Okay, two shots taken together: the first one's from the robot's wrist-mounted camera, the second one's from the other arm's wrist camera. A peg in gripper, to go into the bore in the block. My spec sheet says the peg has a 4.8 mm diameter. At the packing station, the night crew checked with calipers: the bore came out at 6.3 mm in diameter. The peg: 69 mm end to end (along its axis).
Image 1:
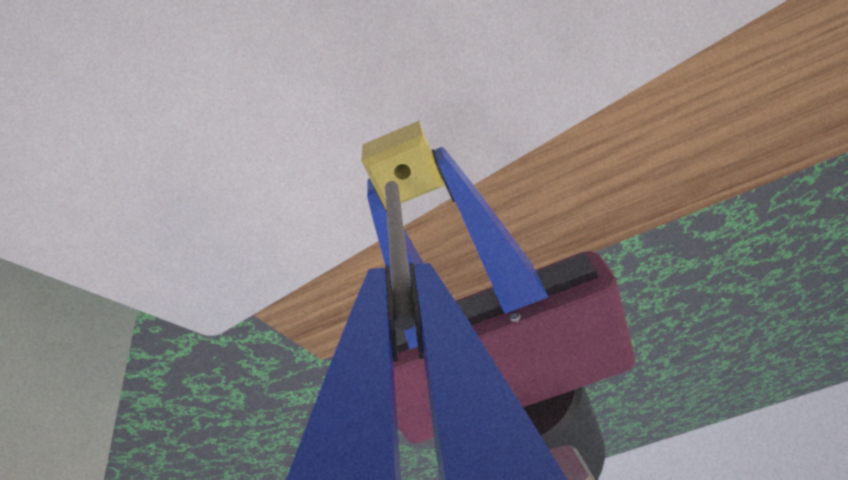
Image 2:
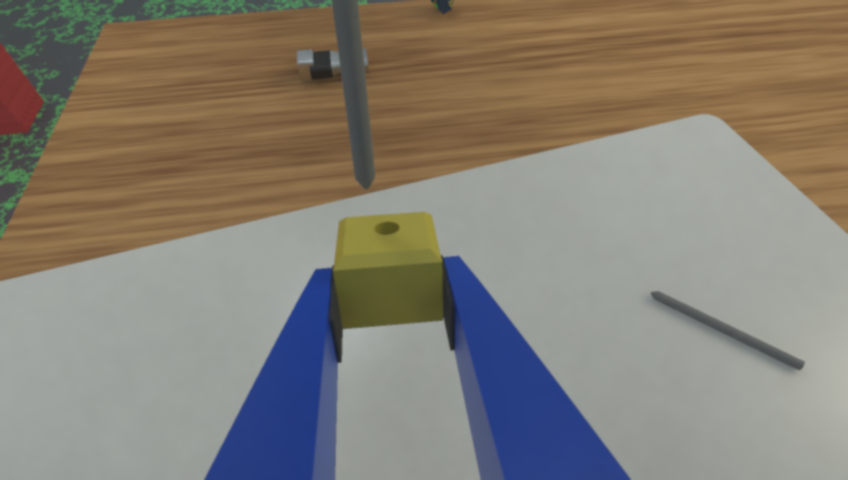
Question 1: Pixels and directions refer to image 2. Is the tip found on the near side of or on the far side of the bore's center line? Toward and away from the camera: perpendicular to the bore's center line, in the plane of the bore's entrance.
Far side
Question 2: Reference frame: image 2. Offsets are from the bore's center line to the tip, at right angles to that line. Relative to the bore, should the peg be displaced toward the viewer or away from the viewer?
Toward the viewer
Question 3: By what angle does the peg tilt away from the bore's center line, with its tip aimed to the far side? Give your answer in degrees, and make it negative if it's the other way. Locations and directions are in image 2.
4
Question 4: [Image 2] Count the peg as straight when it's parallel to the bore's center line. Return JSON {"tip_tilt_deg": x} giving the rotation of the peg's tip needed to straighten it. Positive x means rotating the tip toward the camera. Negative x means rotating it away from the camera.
{"tip_tilt_deg": 4}
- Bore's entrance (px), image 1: (402, 171)
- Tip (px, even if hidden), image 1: (391, 183)
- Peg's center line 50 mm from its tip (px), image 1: (399, 271)
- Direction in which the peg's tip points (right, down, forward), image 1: [-0.10, -0.57, 0.82]
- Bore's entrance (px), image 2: (386, 228)
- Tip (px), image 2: (366, 188)
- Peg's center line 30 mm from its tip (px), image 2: (350, 54)
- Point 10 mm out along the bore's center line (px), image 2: (383, 190)
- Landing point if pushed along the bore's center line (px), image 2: (370, 225)
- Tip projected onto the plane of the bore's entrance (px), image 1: (390, 171)
